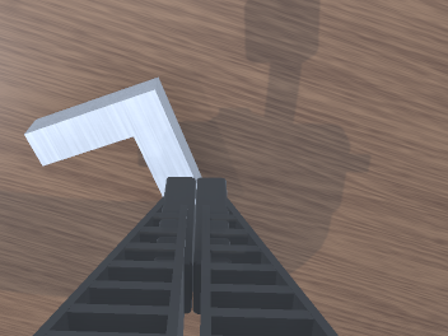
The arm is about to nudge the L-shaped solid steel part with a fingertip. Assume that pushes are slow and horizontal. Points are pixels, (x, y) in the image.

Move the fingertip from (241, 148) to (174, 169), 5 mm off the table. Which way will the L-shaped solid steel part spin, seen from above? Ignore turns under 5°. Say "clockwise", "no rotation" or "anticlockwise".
clockwise
